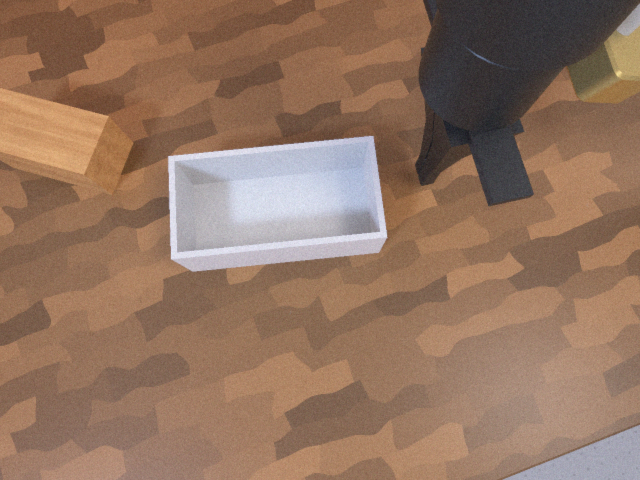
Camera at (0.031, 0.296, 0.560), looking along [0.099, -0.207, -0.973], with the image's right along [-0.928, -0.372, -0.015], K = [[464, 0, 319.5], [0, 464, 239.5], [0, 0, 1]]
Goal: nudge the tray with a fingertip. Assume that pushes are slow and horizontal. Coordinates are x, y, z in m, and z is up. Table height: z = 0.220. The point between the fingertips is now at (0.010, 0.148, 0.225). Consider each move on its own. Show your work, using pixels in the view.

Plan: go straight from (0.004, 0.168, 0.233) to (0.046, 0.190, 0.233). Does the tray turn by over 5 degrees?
Center of mass: (279, 209)
Path: (424, 197) to (360, 203)
The line of the push goes through the center of mass.
That leaves almost no lever to turn it.
Answer: No.

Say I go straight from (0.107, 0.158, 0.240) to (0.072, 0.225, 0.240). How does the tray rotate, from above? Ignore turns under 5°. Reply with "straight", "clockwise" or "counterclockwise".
Center of mass: (279, 209)
Path: (300, 134) to (310, 231)
Looking along the push, its line passes 0.020 m left of the center of mass.
Pushing on the left turns it clockwise.
Answer: clockwise

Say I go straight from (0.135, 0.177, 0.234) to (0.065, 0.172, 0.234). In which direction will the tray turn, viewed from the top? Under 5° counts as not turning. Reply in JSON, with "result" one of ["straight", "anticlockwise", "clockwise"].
Center of mass: (279, 209)
Path: (257, 146) to (345, 172)
Looking along the push, its line passes 0.043 m left of the center of mass.
Pushing on the left turns it clockwise.
Answer: {"result": "clockwise"}
